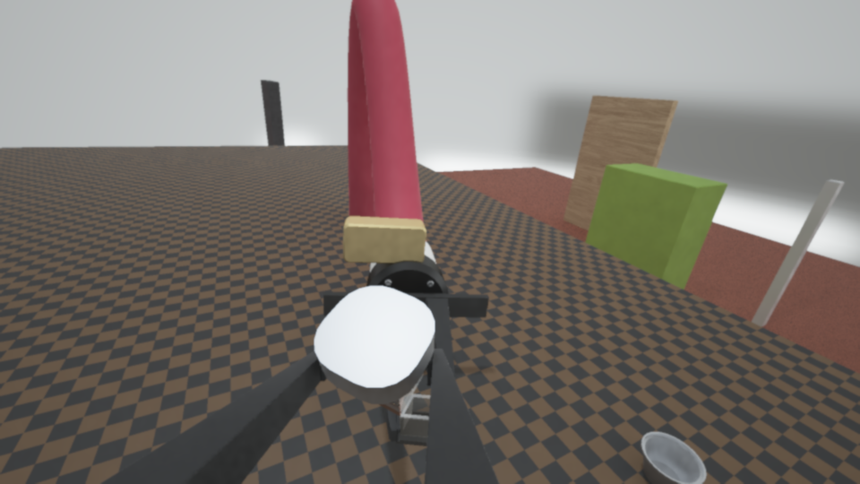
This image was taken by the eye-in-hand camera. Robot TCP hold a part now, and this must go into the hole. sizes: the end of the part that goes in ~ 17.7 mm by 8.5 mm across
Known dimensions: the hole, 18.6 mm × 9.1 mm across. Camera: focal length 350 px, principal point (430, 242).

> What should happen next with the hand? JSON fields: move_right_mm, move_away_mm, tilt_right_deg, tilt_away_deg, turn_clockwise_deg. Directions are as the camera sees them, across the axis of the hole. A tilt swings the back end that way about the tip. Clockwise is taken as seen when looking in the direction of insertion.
{"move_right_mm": 16.7, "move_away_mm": 12.1, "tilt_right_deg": 4, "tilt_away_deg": 7, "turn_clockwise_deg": -24}
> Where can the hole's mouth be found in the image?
(424, 406)
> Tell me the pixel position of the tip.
(387, 397)
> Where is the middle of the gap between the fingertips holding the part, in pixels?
(383, 355)
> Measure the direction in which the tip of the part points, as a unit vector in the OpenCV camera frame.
[0.00, 0.75, 0.66]
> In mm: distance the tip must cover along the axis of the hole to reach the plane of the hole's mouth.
26 mm
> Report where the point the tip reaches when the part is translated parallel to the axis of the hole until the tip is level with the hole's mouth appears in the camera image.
(387, 430)
